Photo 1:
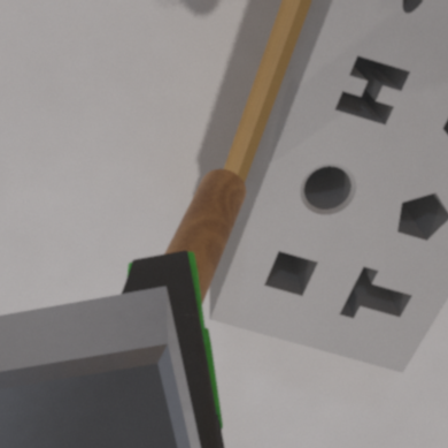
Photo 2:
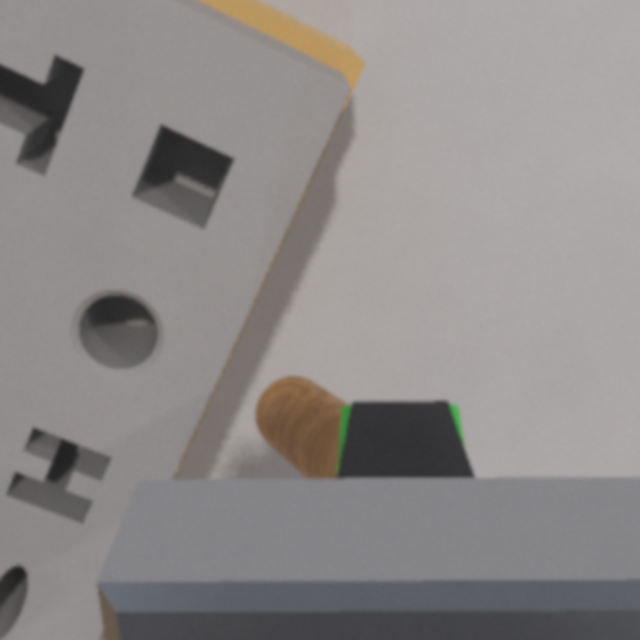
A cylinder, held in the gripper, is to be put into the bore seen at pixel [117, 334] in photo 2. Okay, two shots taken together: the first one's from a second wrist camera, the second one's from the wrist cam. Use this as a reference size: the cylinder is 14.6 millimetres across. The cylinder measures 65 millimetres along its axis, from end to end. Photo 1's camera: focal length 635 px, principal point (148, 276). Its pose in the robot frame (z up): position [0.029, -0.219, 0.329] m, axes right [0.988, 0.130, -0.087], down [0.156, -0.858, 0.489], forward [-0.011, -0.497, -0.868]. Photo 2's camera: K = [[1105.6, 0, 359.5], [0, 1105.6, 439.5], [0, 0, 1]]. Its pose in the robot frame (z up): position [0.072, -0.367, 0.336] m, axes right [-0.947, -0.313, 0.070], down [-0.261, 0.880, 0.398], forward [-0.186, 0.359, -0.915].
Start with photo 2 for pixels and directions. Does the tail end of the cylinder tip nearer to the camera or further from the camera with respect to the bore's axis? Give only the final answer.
nearer

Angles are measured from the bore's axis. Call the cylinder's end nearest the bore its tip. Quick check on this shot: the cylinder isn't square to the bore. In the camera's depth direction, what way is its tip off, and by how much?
Away from the camera, 12°

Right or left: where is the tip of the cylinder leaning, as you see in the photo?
left

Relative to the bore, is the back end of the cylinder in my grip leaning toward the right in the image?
Yes

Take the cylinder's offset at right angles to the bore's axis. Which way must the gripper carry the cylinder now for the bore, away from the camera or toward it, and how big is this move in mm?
Toward the camera, 4.1 mm.

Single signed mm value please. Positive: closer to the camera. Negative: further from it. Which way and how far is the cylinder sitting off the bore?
-4.1

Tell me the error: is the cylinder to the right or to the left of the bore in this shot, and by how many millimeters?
To the right, 35.3 millimeters

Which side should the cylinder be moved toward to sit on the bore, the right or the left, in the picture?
left
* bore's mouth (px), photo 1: (328, 189)
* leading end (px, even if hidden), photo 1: (223, 187)
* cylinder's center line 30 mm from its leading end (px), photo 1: (198, 243)
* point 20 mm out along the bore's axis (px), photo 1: (338, 214)
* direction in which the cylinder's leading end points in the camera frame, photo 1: [0.32, -0.62, 0.71]
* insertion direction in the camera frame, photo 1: [0.09, -0.49, 0.87]
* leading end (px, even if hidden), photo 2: (290, 412)
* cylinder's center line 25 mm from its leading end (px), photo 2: (332, 444)
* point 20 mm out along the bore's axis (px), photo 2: (103, 369)
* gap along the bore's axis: 14.4 mm
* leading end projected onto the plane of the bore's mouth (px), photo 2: (289, 385)
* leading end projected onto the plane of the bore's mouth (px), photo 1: (223, 171)

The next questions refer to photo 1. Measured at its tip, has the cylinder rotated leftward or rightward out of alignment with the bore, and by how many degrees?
Rightward, 17°

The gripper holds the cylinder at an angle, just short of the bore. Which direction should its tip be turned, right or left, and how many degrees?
Left, 17 degrees
